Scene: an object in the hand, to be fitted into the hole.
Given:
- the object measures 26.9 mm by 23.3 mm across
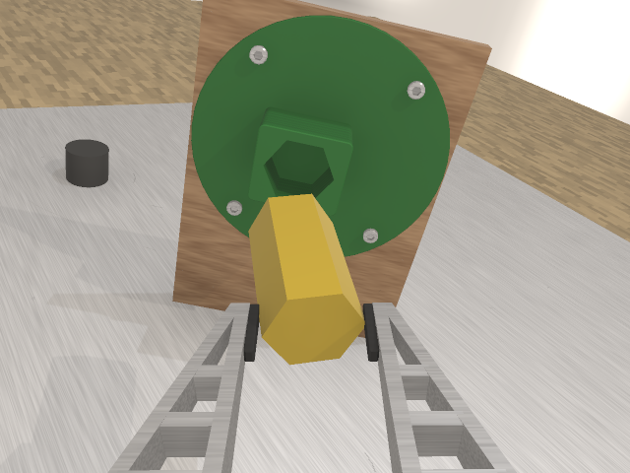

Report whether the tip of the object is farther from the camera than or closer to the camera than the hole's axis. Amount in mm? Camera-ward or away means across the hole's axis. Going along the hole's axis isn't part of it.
2 mm closer
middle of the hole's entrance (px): (298, 172)
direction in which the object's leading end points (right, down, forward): [-0.16, -0.58, 0.80]
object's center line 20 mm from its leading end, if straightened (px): (285, 262)
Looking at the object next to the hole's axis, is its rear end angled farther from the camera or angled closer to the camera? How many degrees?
3.7° farther
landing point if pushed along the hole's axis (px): (299, 169)
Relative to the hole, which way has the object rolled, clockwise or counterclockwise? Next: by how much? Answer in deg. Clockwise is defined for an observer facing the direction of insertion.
12.2° counterclockwise
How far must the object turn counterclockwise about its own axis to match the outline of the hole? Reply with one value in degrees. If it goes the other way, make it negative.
-12.2
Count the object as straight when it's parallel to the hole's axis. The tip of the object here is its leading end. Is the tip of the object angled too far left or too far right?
Too far left
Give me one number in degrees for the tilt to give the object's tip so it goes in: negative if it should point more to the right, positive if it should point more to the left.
-12.5°
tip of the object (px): (290, 226)
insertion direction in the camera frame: [0.04, -0.51, 0.86]
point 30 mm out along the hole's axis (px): (293, 209)
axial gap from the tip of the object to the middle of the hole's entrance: 44 mm
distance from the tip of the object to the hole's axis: 2 mm
